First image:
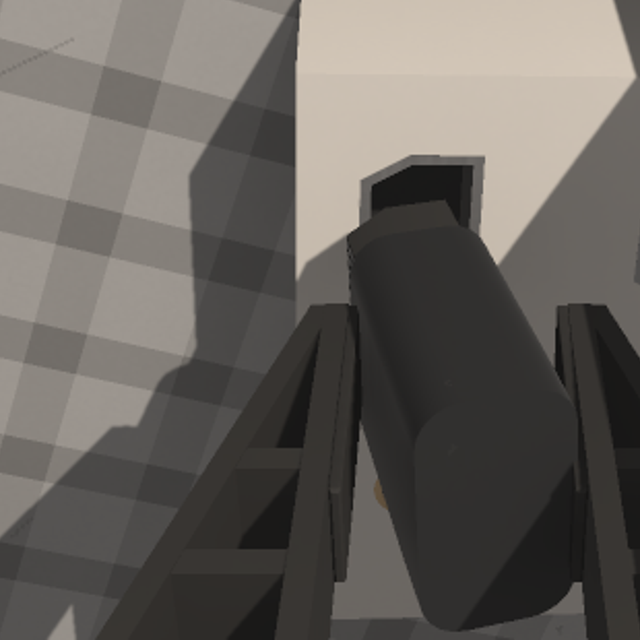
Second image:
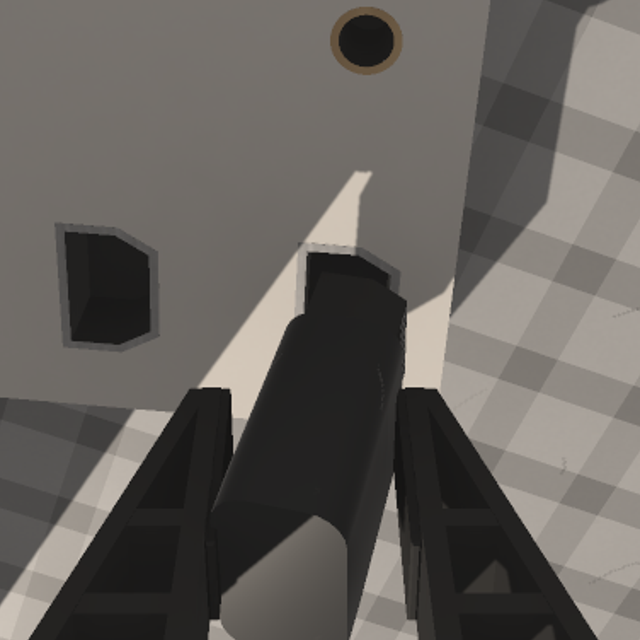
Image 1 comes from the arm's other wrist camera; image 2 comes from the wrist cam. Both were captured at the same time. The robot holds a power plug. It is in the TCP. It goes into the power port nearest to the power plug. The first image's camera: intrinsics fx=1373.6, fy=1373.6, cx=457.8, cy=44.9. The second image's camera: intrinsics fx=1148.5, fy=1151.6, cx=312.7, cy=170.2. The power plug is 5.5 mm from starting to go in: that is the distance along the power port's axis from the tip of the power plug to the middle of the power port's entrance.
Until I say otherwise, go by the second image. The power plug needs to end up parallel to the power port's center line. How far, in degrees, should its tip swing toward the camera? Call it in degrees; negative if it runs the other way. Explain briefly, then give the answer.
If it were straight, the power plug would be seen about 36° from end-on
It's seen about 43° from end-on
Its tail end leans 43 - 36 = 7° away from the camera, so its tip points toward the camera
=> -7
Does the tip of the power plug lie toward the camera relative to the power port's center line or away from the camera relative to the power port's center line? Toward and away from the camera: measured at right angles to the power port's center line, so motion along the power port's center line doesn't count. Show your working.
The second image: tip at [364, 329], power port at [345, 310]
The first image: tip at [397, 276], power port at [419, 232]
Let g be the gap along the axis, d the offset away from the second image's camera, and s the offset to the right in the second image
s ≈ 2.4 mm
In the second image it looks 2.0 mm out along the axis: 0.58 g + 0.82 d - 0.01 s = 2.0
In the first image it looks 4.1 mm out along the axis: 0.57 g - 0.82 d - 0.08 s = 4.1
Solving: g = 5.5 mm, d = -1.4 mm
=> Toward
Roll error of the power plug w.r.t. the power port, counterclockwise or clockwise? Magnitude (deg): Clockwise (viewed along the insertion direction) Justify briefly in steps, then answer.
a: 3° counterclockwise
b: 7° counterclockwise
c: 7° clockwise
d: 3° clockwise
Across its tip, its midline runs from [323, 323] to [406, 336]
Matched to the power port, that would run from [323, 321] to [406, 338]
So it's rolled about 3° counterclockwise
=> a
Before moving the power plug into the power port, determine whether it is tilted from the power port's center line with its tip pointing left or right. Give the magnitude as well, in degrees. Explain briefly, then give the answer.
Tip at [364, 329]
30 mm back along its center line: [295, 537]
If it were straight, that would be at [353, 523]
The difference has a component of 57.1 px left
At about 10.77 px/mm, that's 57.1 / 10.77 = 5.3 mm
Its tail end leans asin(5.3 / 30) = 10° that way, so its tip points right
=> 10° right
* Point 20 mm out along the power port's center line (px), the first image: [430, 361]
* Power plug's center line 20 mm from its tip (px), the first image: [447, 394]
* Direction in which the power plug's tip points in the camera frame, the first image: [-0.25, -0.35, 0.90]
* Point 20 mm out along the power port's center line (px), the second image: [336, 421]
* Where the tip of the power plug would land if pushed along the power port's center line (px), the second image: [366, 302]
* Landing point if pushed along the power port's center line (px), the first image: [396, 243]
